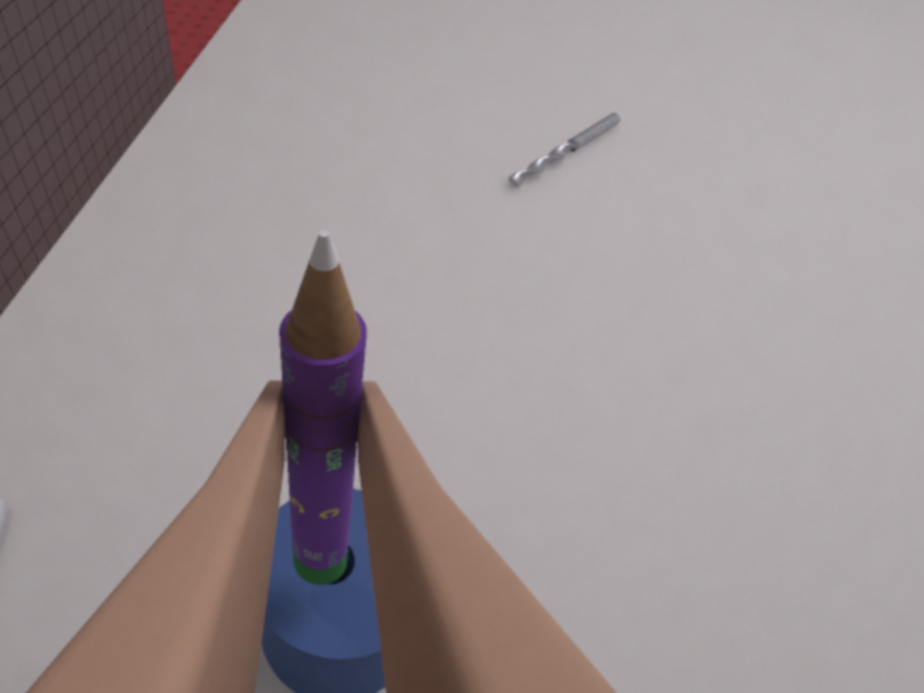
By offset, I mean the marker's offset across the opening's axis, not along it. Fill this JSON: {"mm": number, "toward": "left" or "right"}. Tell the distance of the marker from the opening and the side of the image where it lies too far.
{"mm": 2, "toward": "left"}

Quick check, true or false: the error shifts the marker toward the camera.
True

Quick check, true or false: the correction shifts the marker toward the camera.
False

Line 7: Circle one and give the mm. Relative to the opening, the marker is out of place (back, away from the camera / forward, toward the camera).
Forward, toward the camera, 8 mm
